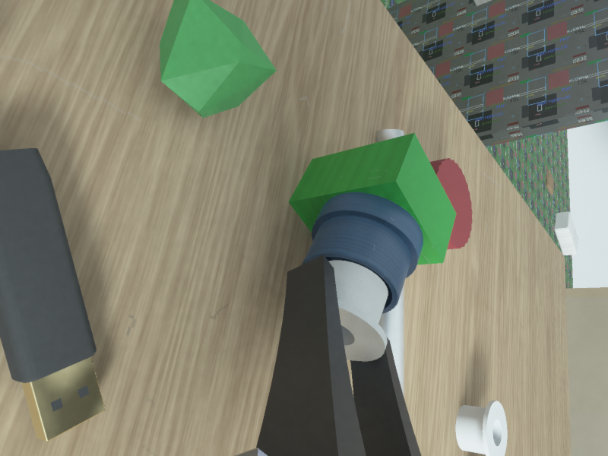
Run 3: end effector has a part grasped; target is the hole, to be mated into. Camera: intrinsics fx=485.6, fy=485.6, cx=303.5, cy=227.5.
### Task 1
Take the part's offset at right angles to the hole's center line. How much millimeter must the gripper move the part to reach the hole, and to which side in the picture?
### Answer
1 mm to the left
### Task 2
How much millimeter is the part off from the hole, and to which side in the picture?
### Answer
1 mm to the right
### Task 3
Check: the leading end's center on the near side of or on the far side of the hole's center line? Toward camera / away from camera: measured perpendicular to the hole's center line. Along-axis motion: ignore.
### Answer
near side
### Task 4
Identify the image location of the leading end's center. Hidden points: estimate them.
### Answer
(351, 284)
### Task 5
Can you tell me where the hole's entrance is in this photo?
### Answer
(348, 285)
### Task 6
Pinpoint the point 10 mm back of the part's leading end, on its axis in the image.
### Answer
(340, 312)
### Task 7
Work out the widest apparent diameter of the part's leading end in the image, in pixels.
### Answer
75 px
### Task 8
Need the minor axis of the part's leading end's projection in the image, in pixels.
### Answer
39 px
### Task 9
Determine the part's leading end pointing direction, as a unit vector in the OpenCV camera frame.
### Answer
[0.37, -0.73, 0.58]
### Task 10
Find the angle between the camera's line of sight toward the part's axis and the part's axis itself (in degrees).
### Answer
58°
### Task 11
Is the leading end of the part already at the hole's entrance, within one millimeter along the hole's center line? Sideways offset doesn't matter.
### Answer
yes
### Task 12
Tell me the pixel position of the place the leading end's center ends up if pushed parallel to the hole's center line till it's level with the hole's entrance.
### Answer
(351, 283)
